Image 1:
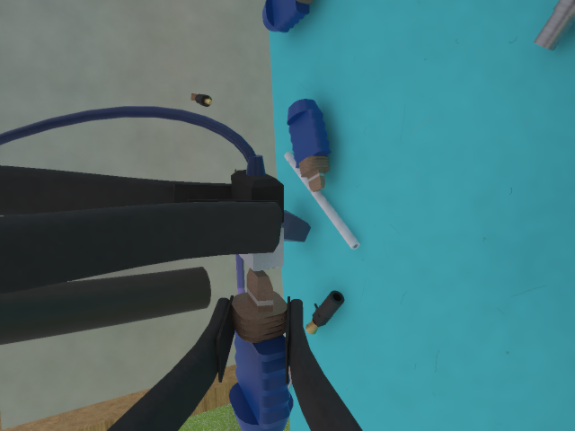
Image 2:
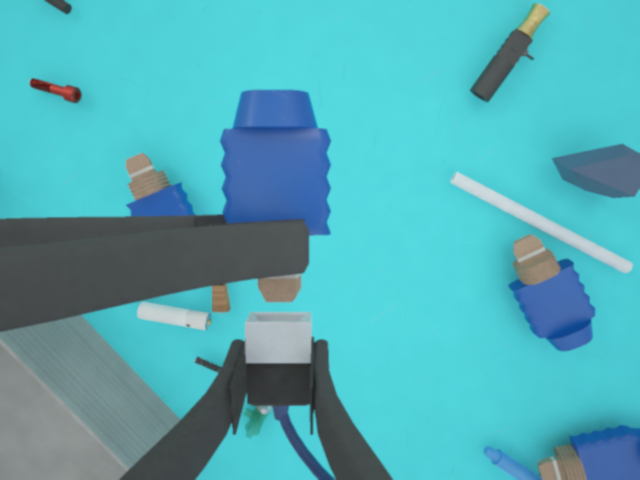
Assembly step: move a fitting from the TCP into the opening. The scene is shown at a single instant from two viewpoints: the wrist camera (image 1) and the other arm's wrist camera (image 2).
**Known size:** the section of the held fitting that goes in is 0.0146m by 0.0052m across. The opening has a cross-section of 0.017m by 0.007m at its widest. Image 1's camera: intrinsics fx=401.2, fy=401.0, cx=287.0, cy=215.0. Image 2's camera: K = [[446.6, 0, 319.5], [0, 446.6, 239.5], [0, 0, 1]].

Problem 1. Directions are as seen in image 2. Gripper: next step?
It's lined up and straight, so guide it straight in.

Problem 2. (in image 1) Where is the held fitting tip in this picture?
(258, 271)

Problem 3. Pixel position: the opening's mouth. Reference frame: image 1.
(257, 257)

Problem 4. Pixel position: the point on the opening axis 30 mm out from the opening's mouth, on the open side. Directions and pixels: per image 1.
(259, 331)

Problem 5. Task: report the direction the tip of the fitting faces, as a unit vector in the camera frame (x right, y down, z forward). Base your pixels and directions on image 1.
[0.00, -0.96, -0.29]

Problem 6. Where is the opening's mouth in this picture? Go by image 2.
(279, 316)

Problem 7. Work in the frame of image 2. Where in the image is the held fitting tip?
(279, 300)

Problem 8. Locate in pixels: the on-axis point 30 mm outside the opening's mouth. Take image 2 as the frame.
(277, 226)

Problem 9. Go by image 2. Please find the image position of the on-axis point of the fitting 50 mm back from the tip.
(276, 145)

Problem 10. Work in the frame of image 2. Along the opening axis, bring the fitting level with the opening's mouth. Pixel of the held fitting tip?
(279, 316)

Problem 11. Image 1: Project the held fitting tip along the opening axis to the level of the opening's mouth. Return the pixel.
(258, 257)
